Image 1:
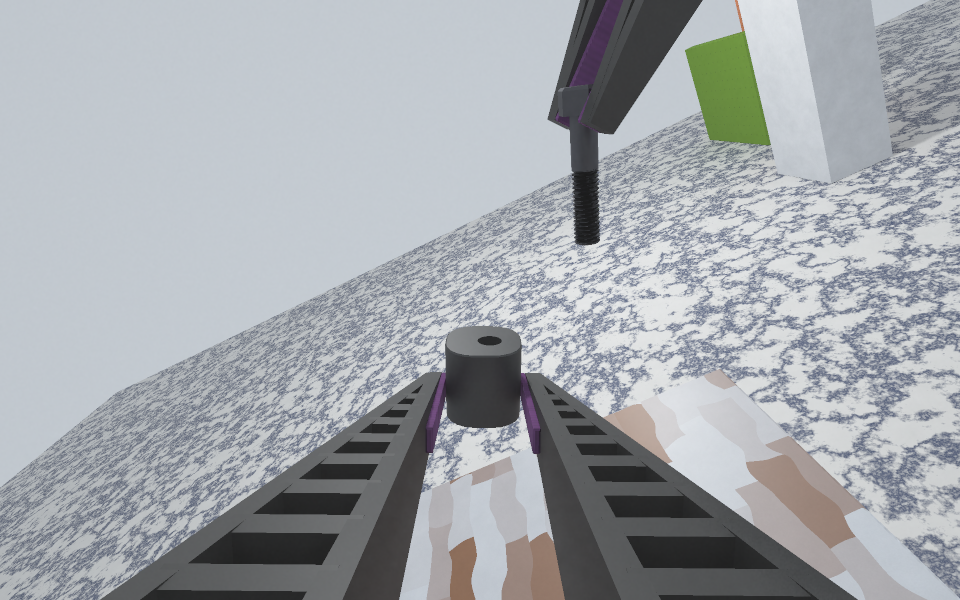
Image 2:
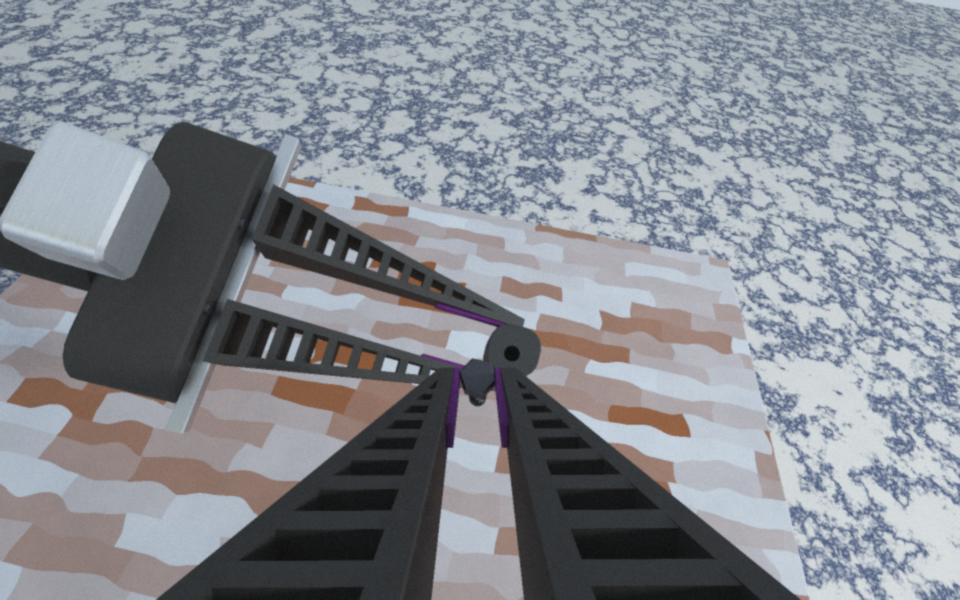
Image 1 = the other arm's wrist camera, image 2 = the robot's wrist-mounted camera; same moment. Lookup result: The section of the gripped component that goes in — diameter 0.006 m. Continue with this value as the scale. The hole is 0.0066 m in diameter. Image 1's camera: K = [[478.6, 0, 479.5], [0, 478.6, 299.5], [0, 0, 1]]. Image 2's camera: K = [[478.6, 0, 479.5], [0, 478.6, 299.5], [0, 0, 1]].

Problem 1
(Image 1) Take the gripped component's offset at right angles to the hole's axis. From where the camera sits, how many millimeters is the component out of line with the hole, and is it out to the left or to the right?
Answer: 23 mm, to the right
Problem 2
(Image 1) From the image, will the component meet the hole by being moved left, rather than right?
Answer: Yes
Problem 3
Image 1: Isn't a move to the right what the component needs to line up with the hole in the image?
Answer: No
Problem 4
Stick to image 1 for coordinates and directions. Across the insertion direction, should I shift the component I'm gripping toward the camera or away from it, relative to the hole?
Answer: I should shift it away from the camera.
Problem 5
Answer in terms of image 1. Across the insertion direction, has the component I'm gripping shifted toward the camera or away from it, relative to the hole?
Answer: It has shifted toward the camera.
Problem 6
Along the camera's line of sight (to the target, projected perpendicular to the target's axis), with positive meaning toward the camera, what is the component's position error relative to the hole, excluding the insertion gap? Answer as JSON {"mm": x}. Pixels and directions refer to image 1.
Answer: {"mm": 8}
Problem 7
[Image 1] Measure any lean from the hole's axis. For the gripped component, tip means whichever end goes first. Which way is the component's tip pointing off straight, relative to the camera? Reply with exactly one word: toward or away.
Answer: away
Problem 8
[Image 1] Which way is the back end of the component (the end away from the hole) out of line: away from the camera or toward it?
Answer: Toward it
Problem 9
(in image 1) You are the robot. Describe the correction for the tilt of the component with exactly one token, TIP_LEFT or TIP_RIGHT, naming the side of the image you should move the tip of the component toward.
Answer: TIP_LEFT
